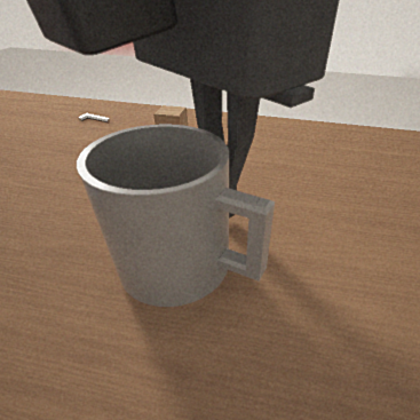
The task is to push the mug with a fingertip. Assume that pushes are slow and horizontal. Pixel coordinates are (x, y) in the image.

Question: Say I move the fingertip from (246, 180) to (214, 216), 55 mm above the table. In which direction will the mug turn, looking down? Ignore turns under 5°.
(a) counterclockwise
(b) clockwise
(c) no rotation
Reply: b
